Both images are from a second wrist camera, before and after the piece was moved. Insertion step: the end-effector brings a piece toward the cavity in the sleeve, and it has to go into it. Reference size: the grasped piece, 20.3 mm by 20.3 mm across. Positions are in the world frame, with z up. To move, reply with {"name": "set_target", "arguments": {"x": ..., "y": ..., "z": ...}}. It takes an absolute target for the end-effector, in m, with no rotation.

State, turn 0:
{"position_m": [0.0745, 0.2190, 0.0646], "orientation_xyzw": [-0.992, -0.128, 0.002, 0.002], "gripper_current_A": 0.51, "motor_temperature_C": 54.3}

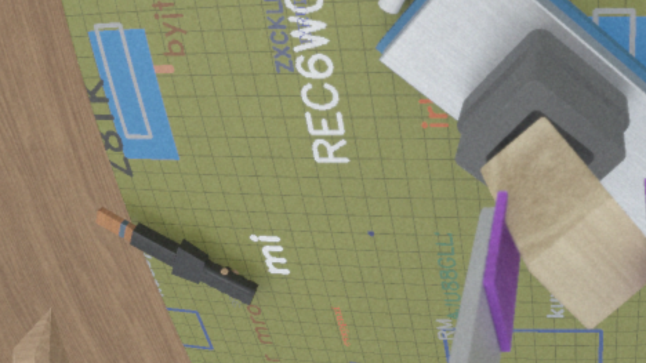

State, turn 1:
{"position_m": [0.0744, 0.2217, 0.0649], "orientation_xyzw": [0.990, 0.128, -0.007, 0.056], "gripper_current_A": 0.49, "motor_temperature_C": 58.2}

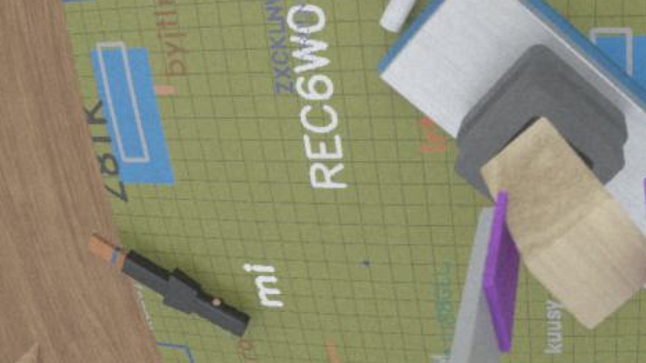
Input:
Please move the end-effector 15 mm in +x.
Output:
{"name": "set_target", "arguments": {"x": 0.0894, "y": 0.2217, "z": 0.0649}}
